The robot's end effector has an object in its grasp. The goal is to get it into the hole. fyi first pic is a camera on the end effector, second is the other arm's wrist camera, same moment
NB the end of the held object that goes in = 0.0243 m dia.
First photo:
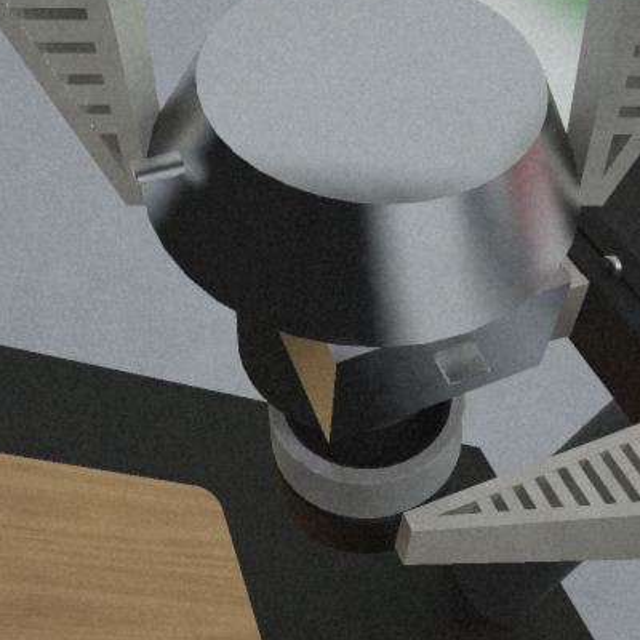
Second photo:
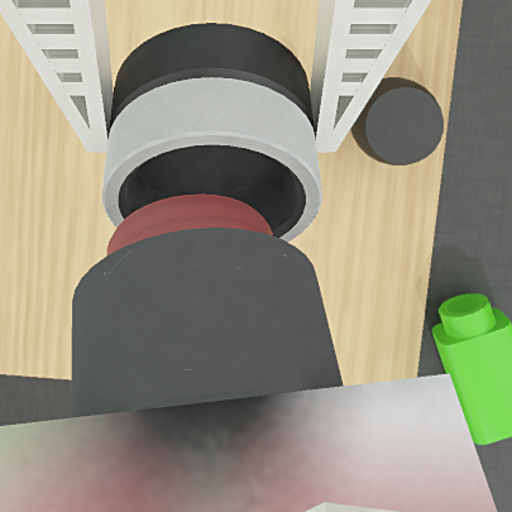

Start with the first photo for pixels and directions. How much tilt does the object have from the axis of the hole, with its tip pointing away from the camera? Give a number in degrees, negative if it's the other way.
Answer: +5
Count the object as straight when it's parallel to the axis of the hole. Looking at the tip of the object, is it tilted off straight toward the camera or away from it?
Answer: Away
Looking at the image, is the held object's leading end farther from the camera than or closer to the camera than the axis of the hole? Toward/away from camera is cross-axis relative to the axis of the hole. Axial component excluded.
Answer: farther
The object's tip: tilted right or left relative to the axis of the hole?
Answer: left
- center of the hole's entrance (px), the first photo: (367, 393)
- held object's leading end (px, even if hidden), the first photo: (344, 365)
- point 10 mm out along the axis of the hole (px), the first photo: (367, 355)
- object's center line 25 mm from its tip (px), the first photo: (353, 271)
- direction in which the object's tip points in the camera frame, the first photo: [-0.09, 0.68, 0.73]
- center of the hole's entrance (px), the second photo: (211, 204)
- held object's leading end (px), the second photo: (189, 242)
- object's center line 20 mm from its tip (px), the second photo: (204, 372)
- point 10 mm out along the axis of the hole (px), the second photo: (212, 263)
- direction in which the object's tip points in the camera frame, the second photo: [-0.11, -0.73, 0.67]
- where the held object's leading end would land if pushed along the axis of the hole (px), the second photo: (190, 215)
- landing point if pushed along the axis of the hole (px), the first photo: (344, 383)
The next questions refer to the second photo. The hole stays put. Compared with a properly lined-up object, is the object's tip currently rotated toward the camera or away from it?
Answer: The tip is rotated 2° away from the camera.
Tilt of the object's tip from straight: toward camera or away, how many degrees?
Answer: Away, 2°
